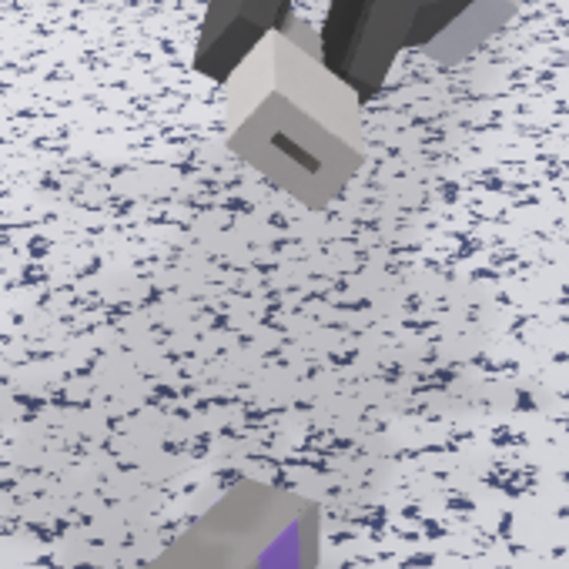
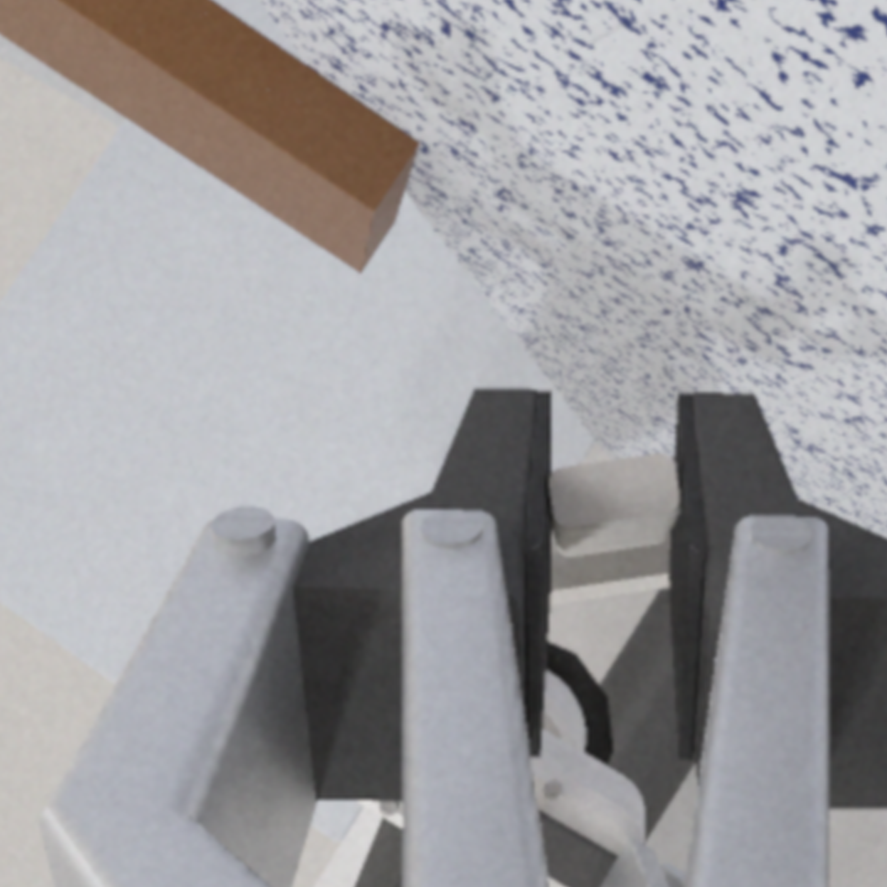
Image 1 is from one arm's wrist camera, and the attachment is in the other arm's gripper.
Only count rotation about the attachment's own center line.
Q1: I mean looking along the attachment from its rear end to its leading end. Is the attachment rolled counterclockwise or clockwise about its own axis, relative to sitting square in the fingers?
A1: Counterclockwise
